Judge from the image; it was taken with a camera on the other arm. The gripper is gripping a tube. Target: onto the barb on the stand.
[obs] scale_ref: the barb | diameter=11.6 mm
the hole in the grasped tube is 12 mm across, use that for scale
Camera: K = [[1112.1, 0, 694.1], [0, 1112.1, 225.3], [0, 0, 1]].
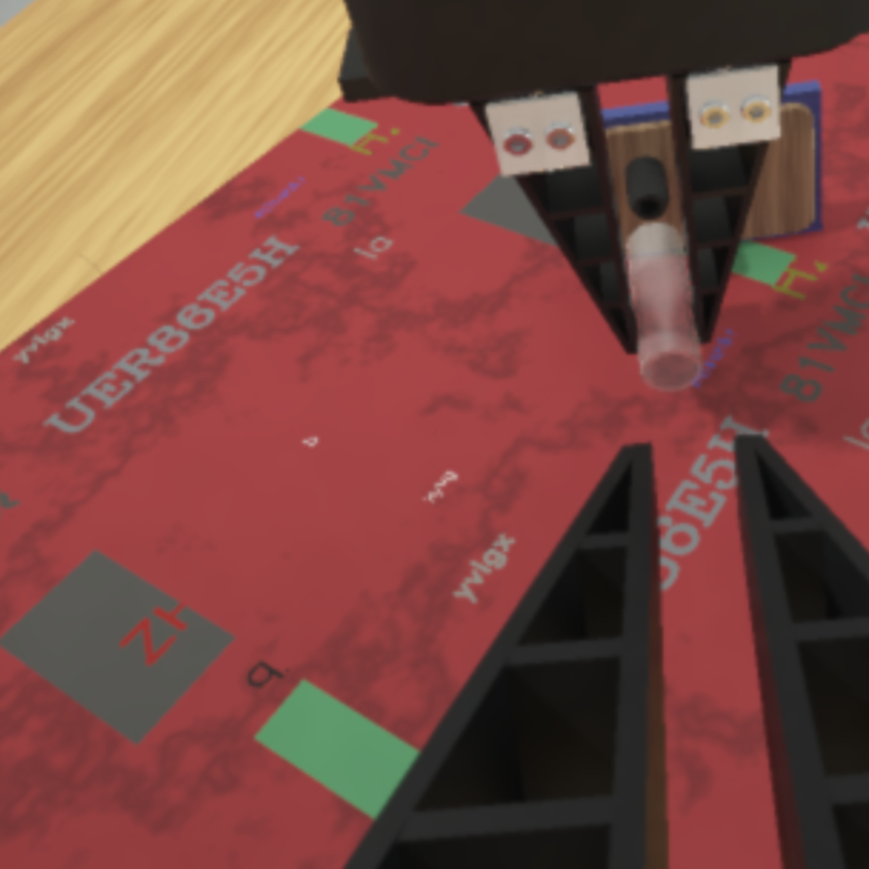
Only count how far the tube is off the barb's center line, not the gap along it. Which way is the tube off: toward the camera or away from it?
Away from the camera, 2.7 mm.

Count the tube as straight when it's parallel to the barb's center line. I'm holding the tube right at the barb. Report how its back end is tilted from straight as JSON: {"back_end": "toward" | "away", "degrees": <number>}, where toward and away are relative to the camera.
{"back_end": "away", "degrees": 2}
